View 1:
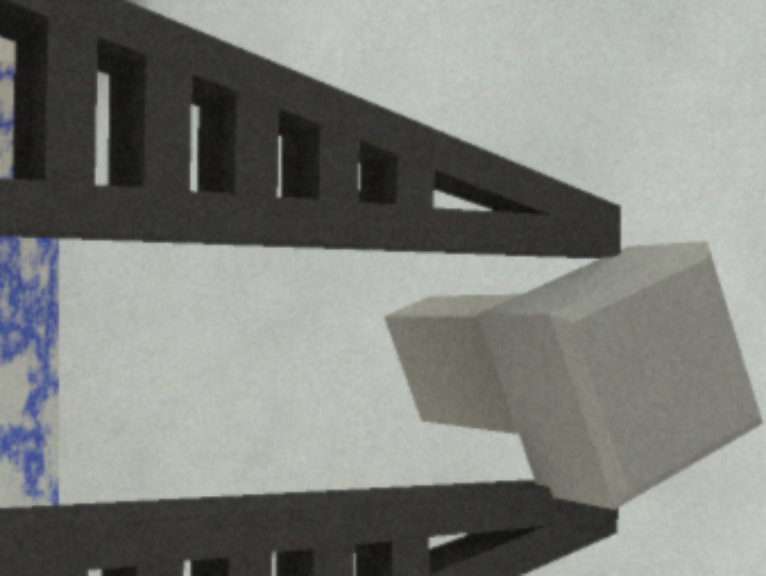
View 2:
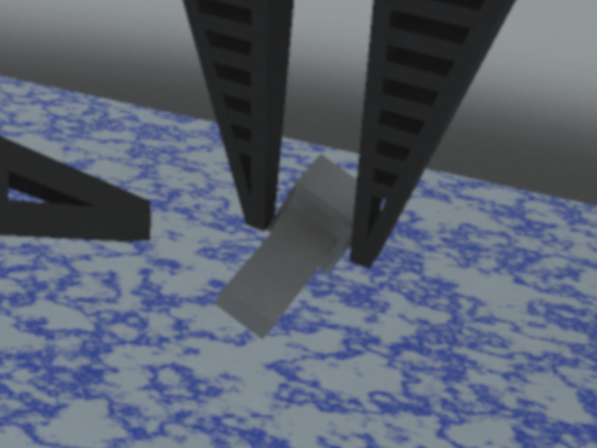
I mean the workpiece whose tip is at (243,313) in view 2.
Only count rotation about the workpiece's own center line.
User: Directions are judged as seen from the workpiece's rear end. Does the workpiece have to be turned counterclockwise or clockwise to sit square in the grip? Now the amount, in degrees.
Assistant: 22° clockwise
